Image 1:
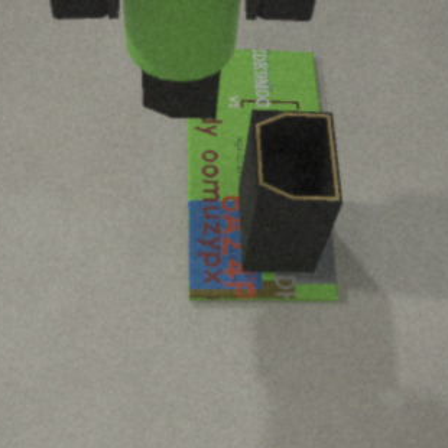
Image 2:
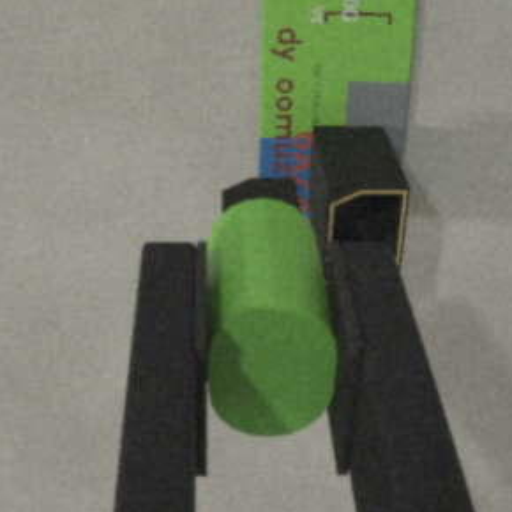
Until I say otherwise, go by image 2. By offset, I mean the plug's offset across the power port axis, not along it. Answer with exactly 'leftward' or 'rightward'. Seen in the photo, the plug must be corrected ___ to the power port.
rightward

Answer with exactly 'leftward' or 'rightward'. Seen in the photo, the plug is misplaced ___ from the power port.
leftward

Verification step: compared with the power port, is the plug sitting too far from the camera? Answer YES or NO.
NO
